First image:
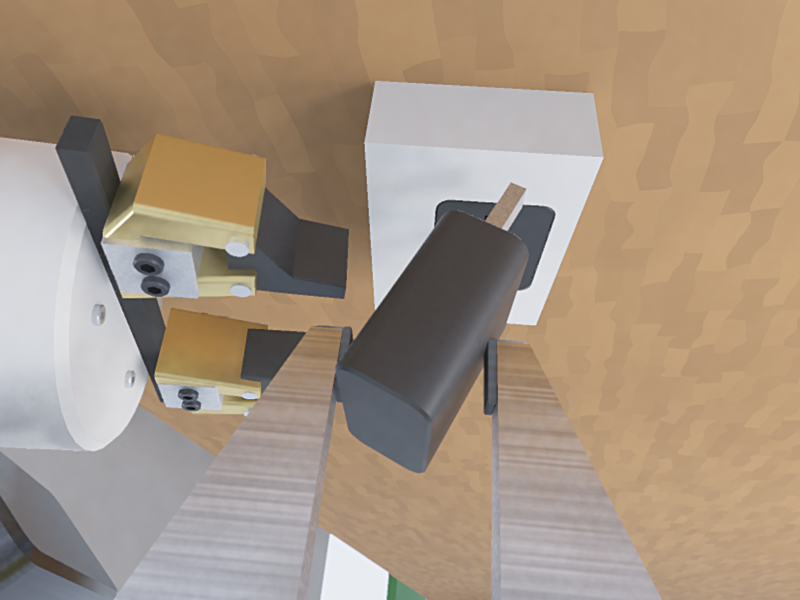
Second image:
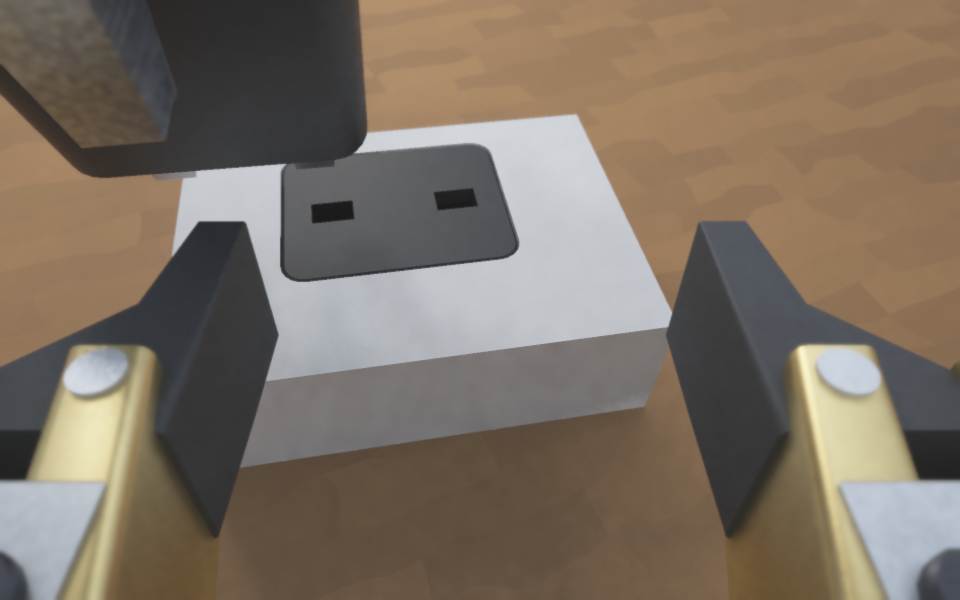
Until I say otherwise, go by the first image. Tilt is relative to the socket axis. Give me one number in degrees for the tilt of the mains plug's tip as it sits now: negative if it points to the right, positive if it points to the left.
-25°
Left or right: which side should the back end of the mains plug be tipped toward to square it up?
Right
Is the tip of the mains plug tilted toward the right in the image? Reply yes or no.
yes
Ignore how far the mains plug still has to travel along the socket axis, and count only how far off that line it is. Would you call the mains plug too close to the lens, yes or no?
Yes
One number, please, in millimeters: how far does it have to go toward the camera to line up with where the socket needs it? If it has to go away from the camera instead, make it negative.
-22.8 mm
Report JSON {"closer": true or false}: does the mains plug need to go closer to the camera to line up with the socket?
{"closer": false}
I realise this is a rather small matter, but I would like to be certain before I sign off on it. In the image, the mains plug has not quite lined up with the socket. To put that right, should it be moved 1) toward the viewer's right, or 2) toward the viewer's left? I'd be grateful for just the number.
2
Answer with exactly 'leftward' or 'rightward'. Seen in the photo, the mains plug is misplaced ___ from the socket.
rightward
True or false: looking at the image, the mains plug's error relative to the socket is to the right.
True
